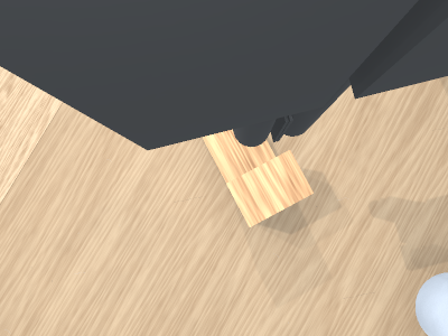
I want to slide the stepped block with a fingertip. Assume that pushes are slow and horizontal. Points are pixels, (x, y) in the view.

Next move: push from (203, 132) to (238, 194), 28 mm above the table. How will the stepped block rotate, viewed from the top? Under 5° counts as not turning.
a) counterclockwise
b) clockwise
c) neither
a
